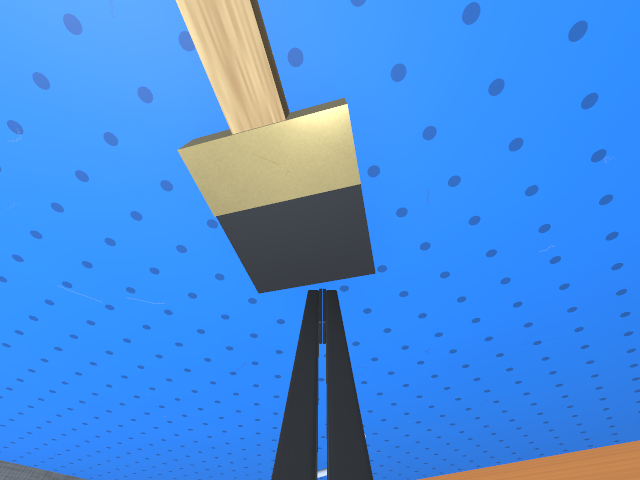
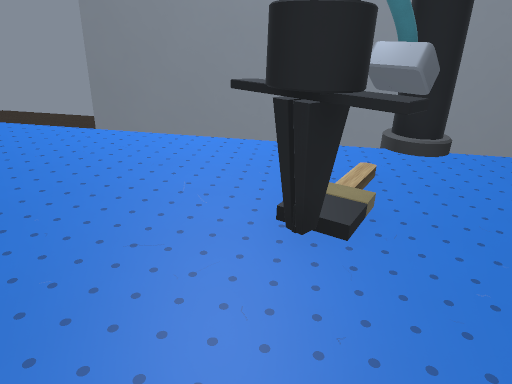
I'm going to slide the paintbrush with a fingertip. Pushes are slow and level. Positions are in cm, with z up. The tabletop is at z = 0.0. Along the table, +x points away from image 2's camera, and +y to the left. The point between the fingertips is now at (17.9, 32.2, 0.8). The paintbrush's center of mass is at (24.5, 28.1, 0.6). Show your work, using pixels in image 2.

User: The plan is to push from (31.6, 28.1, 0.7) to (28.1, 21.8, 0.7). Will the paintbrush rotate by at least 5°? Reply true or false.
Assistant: Center of mass: (339, 195)
Path: (324, 168) to (396, 182)
Looking along the push, its line passes 6.3 cm left of the center of mass.
Pushing on the left turns it clockwise.
Answer: true
